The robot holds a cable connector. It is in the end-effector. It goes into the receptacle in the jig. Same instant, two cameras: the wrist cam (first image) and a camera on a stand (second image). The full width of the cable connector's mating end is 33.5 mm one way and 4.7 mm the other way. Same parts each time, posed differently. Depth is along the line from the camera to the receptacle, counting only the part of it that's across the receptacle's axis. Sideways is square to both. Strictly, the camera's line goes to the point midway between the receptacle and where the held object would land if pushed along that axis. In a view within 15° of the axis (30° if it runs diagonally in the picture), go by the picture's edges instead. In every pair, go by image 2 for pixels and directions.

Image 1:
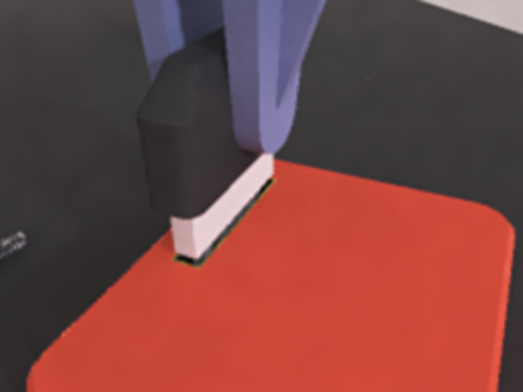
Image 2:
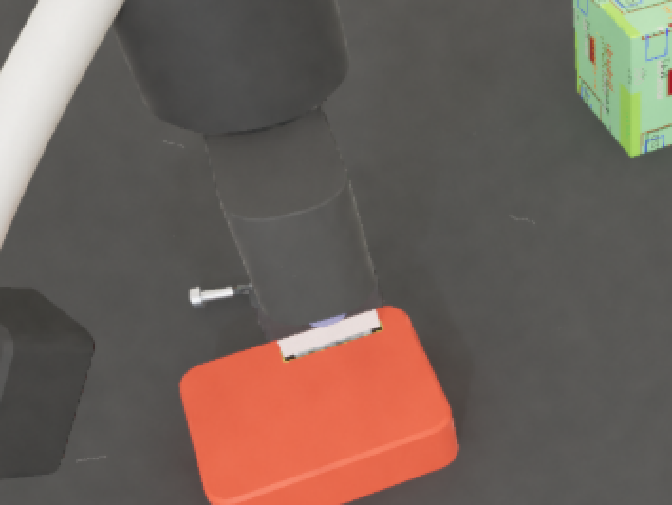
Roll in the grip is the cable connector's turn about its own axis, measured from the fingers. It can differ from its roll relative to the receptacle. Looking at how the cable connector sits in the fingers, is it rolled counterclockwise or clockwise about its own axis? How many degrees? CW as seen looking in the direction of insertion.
counterclockwise, 2°
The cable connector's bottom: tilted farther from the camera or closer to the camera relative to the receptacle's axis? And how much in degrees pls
0°
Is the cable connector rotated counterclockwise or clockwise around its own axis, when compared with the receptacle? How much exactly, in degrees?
0°
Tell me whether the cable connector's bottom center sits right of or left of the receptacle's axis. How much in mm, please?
left, 0.1 mm
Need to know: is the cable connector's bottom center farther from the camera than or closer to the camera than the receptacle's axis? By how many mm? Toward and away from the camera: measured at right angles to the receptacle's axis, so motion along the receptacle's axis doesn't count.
0.0 mm
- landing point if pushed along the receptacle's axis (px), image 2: (332, 340)

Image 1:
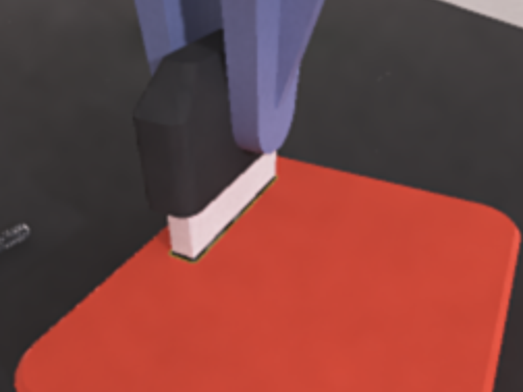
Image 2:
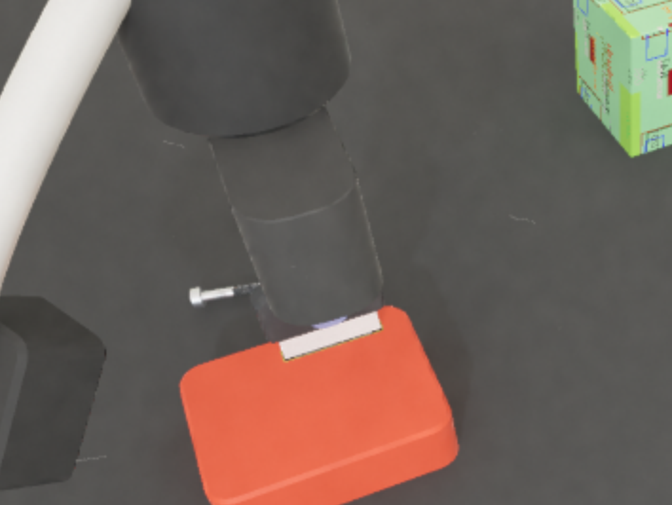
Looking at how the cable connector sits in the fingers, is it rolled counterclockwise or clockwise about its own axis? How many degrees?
0°
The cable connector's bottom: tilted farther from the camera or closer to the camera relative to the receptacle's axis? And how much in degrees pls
0°
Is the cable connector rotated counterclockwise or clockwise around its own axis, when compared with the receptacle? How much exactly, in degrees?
0°
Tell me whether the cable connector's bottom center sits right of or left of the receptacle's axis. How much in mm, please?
0.0 mm
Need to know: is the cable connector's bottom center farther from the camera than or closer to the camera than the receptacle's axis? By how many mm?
0.0 mm
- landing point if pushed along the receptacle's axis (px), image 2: (332, 340)

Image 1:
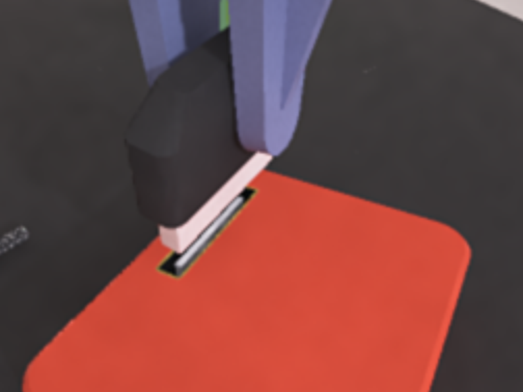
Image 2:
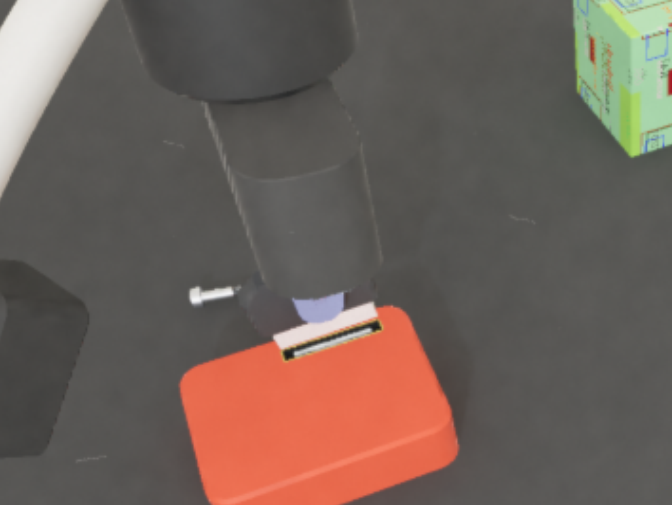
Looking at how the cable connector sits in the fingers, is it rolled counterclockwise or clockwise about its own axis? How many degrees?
clockwise, 5°
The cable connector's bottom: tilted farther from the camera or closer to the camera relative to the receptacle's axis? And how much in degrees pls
farther, 6°
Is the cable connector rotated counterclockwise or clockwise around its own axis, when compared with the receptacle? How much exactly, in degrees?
clockwise, 5°
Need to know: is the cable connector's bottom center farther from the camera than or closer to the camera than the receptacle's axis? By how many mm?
closer, 2.8 mm
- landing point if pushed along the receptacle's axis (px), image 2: (334, 345)
